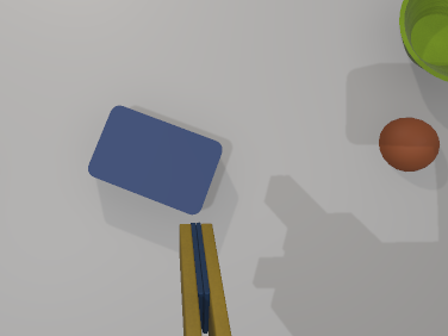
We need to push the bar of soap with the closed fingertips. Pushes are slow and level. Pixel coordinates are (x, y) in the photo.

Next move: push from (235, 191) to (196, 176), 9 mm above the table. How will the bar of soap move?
It slides along with almost no turn.
